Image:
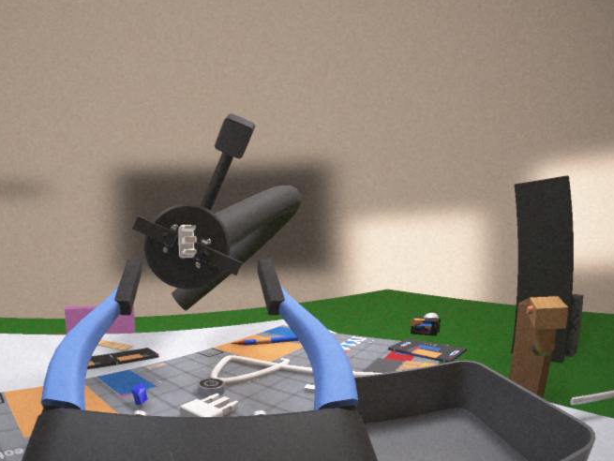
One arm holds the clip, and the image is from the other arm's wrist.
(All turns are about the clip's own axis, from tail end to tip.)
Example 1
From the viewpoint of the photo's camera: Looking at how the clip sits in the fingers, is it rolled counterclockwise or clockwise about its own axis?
counterclockwise
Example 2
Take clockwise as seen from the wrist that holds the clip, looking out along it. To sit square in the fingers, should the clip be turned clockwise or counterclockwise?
counterclockwise
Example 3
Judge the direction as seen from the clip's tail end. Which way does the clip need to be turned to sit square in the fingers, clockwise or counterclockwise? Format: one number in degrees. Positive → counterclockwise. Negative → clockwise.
26
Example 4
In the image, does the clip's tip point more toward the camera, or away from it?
toward
